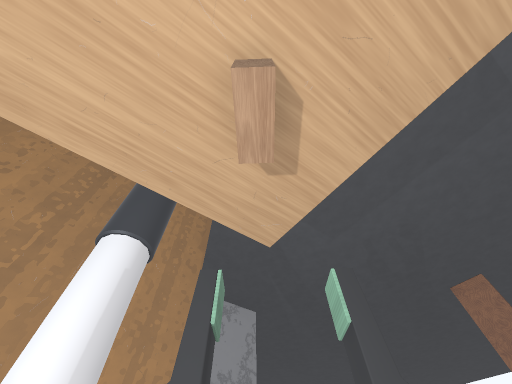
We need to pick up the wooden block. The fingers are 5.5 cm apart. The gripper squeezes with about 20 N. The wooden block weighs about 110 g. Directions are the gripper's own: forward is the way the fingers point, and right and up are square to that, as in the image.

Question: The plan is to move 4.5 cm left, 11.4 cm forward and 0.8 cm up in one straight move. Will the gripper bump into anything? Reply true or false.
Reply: false
